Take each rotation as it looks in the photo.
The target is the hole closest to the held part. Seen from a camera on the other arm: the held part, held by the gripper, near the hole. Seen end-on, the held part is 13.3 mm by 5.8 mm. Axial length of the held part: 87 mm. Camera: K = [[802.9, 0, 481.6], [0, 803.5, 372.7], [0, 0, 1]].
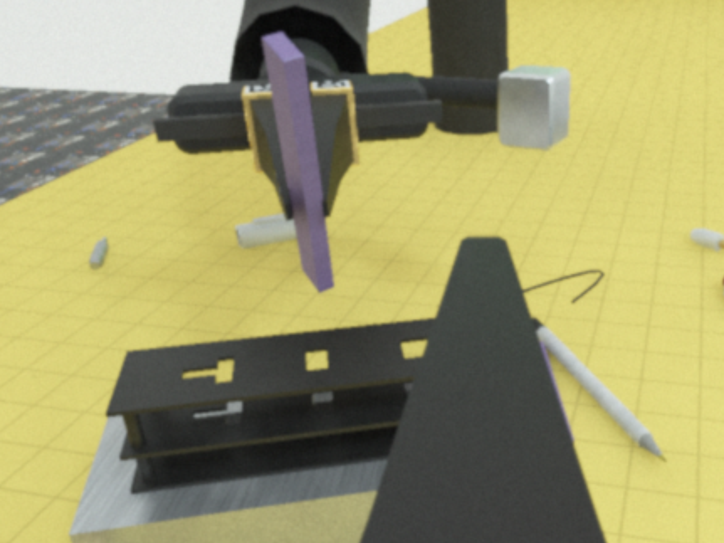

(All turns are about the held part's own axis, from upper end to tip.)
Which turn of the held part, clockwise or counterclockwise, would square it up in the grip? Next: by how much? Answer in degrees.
23° clockwise
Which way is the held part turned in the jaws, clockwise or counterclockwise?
Counterclockwise
